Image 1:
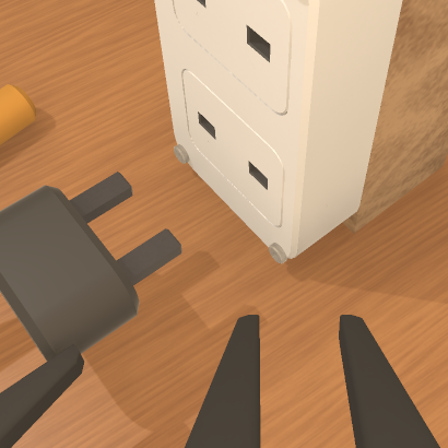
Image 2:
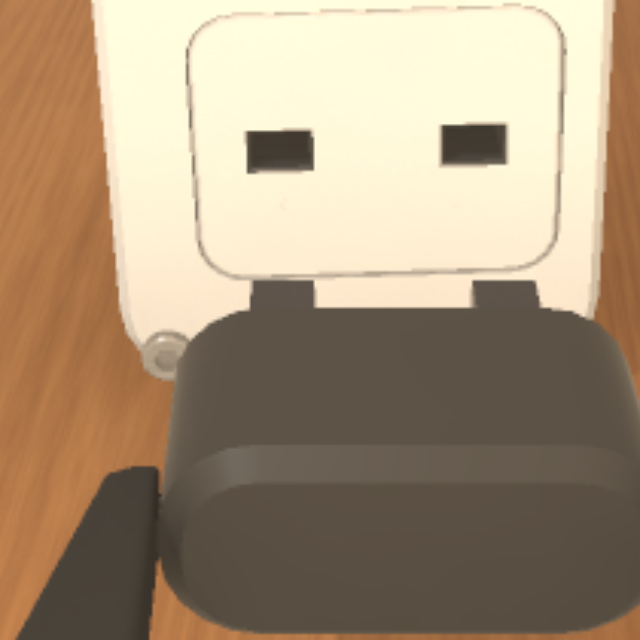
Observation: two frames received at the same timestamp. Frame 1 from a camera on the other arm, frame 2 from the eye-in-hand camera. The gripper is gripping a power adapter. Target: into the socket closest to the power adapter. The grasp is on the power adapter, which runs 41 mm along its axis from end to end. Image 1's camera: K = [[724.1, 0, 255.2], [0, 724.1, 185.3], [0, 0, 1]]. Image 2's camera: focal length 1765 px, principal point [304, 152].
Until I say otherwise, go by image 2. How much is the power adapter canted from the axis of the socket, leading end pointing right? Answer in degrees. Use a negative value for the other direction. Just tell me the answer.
0.6
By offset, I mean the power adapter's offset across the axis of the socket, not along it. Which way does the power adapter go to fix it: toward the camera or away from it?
Toward the camera, 3.0 mm.
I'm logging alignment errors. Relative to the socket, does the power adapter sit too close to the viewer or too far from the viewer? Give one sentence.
It sits too far from the viewer.
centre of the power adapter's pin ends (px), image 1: [150, 210]
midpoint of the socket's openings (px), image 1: [231, 149]
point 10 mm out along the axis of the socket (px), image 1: [201, 169]
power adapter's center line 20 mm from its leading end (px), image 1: [83, 253]
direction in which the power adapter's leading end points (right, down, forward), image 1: [0.78, -0.51, 0.36]
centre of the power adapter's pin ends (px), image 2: [392, 294]
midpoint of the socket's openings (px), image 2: [376, 148]
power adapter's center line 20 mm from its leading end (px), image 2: [402, 409]
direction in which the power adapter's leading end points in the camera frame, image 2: [0.00, -0.45, 0.90]
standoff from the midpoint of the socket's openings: 27.0 mm
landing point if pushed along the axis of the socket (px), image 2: [379, 171]
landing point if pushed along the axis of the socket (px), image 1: [232, 157]
